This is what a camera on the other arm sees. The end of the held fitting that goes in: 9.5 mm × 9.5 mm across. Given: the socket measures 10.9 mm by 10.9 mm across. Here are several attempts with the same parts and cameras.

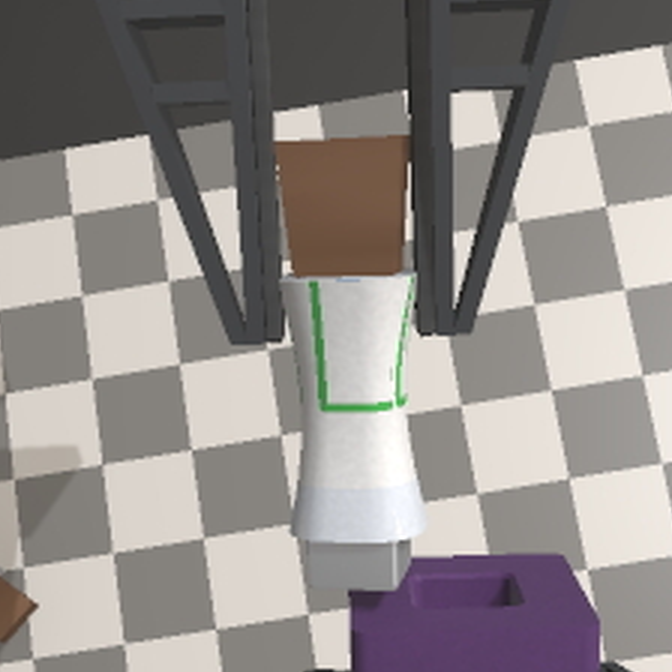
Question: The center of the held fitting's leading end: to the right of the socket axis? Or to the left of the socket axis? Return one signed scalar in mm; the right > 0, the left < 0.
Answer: -11.1

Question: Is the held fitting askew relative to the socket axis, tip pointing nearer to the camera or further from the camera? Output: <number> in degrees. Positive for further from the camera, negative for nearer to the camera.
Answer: 0.0

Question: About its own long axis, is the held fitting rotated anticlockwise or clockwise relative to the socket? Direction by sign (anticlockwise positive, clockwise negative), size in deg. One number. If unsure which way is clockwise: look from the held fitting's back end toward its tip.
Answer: -11.9

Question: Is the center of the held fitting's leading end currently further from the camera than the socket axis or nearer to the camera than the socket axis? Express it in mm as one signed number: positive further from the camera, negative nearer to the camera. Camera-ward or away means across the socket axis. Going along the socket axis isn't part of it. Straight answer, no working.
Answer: -3.3
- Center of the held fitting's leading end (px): [361, 576]
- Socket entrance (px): [464, 589]

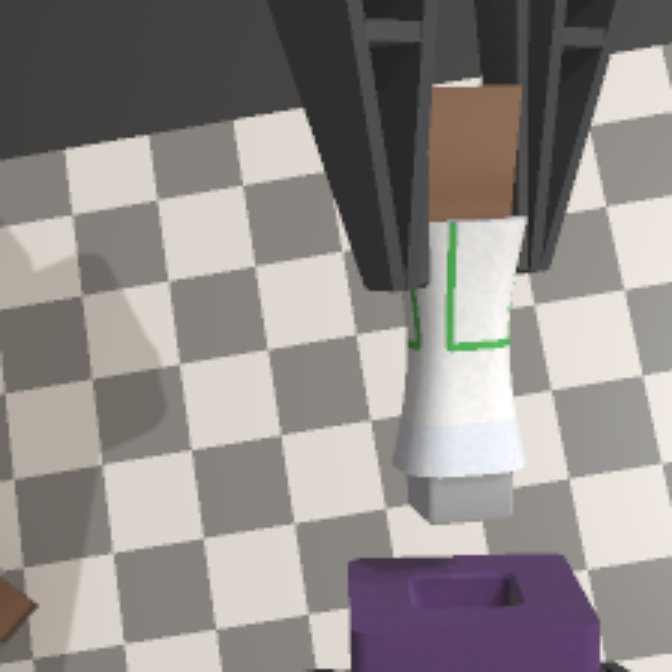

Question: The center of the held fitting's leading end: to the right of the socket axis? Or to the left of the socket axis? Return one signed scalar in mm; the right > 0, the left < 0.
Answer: -0.5

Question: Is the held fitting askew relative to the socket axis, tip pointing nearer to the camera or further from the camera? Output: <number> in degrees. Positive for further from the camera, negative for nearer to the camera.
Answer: 0.3

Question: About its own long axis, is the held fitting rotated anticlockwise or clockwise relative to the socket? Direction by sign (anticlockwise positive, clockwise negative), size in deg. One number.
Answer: 12.8

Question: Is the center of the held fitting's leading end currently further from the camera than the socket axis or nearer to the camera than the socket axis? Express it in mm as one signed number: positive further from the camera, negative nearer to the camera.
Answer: 5.2
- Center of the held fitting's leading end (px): [459, 511]
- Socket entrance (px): [464, 589]

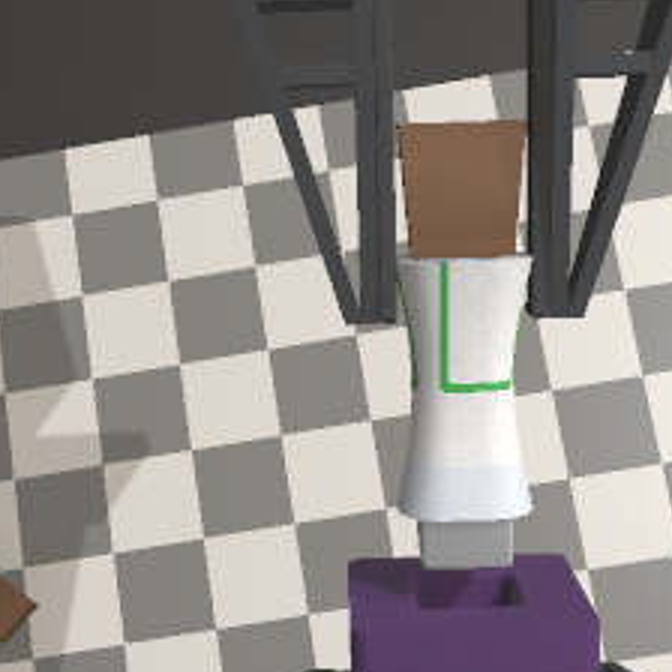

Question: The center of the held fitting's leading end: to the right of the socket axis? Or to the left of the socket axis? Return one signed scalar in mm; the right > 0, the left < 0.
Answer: 0.0

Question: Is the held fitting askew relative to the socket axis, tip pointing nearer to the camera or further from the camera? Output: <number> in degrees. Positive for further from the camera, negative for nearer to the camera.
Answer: 0.0

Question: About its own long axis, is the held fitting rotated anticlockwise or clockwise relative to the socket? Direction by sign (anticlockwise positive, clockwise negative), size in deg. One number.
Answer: 0.0

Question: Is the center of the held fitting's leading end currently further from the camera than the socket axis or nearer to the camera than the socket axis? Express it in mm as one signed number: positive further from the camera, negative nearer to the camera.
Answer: 0.0
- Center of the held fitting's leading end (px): [464, 555]
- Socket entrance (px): [464, 589]

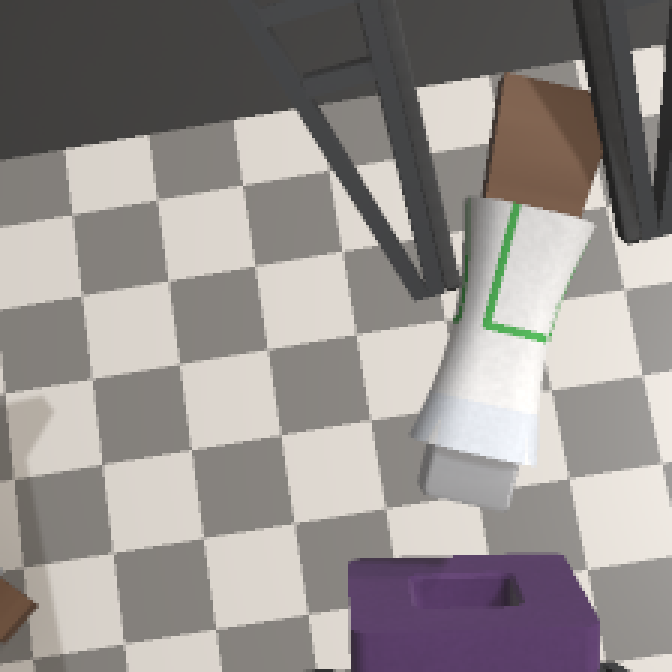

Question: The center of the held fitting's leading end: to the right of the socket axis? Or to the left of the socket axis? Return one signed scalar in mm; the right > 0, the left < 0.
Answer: -0.3

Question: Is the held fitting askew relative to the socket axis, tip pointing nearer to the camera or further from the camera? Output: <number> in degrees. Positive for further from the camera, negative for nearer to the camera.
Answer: -8.8

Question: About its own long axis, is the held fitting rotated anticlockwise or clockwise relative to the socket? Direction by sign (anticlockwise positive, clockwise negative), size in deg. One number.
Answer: 0.0

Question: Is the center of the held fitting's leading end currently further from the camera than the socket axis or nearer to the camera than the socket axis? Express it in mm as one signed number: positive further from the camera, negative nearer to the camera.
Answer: 5.2
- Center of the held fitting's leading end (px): [461, 498]
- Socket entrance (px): [464, 589]

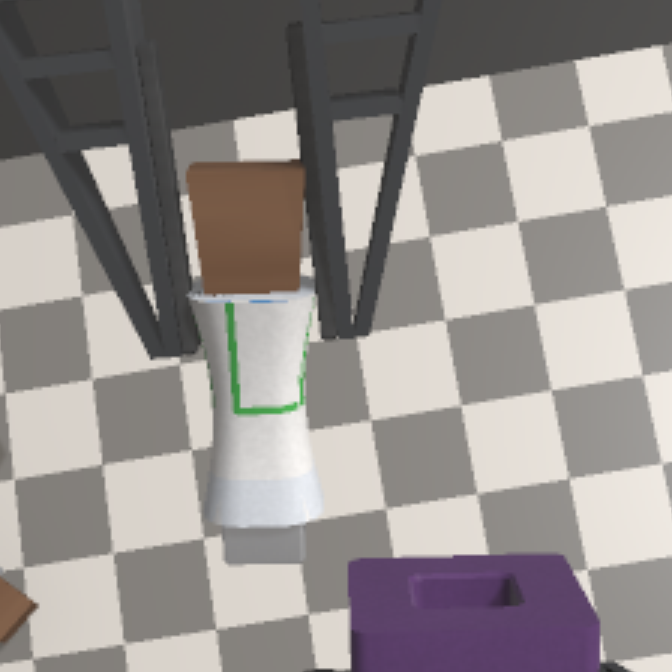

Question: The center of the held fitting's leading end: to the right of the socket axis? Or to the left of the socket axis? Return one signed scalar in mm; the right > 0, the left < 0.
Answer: -22.4

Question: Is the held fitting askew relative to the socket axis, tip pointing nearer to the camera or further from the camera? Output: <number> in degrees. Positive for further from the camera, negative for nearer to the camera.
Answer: 9.6

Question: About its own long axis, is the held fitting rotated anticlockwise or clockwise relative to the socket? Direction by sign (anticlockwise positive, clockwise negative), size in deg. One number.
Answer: 0.0

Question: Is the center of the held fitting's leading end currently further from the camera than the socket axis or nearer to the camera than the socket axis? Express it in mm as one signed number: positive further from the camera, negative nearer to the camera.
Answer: 15.2
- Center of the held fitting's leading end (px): [266, 547]
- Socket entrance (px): [464, 589]
